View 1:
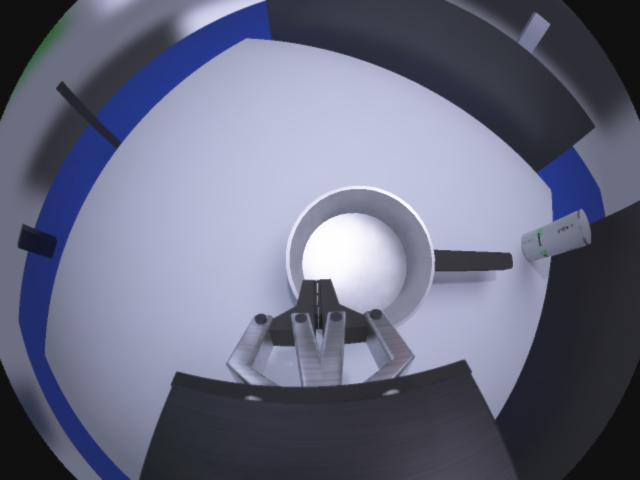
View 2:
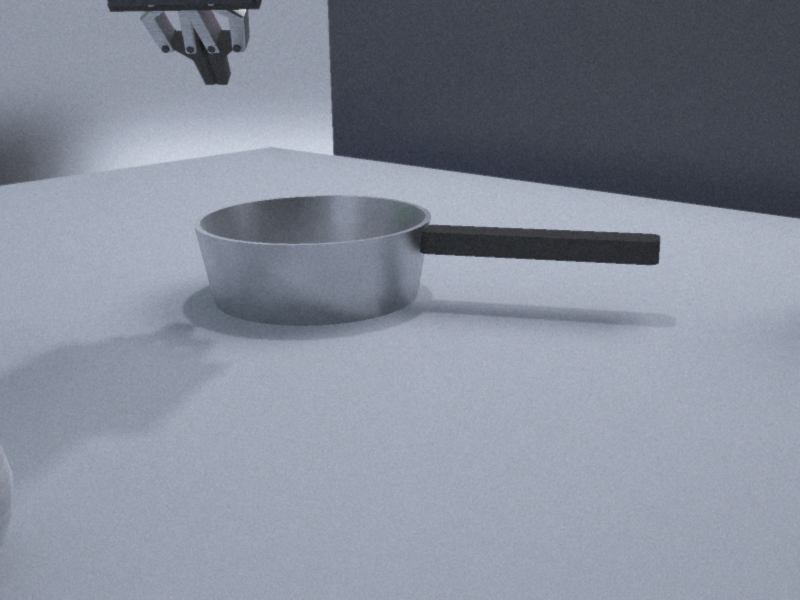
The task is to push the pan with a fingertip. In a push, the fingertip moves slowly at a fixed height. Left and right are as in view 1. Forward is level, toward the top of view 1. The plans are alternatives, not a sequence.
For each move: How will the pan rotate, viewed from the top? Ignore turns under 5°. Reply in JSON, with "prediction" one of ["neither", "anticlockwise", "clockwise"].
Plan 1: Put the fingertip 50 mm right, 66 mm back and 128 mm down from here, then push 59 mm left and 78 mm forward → {"prediction": "clockwise"}
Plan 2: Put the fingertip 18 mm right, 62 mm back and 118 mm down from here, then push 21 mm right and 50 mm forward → {"prediction": "neither"}
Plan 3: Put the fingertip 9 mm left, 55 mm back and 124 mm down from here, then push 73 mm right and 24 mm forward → {"prediction": "anticlockwise"}
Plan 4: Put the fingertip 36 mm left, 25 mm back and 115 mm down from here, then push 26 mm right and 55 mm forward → {"prediction": "clockwise"}
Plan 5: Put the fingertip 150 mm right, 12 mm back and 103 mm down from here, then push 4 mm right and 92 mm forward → {"prediction": "anticlockwise"}
